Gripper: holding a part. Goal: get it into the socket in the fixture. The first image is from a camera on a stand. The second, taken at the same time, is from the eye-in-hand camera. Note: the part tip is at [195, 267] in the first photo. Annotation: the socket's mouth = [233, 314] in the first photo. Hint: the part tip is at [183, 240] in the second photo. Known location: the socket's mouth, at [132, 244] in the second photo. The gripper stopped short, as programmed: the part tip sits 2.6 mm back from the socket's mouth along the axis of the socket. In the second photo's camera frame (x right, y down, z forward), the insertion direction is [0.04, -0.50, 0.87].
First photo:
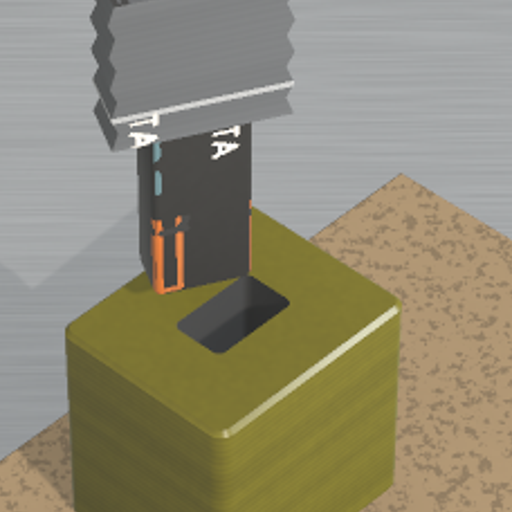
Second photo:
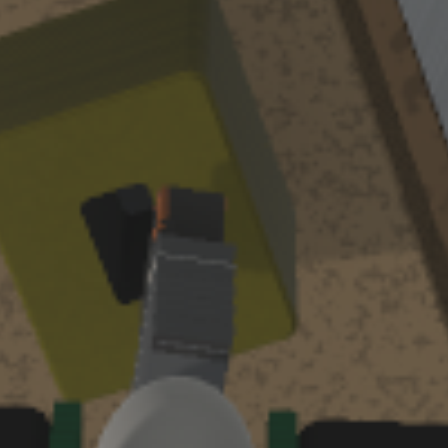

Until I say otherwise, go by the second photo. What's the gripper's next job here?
Turn the part 29° anticlockwise, as seen from its back end. Shift the part 3.5 mm to the left and 1.7 mm further from the camera. Then slide it straight in.
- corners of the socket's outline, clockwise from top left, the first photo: [172, 325], [246, 272], [293, 302], [219, 356]
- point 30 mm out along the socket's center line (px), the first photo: [232, 5]
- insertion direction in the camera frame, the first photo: [0.04, 0.69, 0.72]
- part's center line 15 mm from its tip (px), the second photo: [179, 336]
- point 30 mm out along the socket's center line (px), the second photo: [116, 446]
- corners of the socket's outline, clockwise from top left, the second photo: [77, 202], [145, 180], [186, 285], [119, 307]
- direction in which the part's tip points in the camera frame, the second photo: [0.04, -0.50, 0.87]
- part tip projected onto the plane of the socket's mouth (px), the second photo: [184, 224]
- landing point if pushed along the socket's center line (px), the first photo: [195, 291]
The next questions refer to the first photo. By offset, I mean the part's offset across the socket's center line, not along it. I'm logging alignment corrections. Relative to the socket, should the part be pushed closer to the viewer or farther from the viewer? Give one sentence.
It should be pushed closer to the viewer.
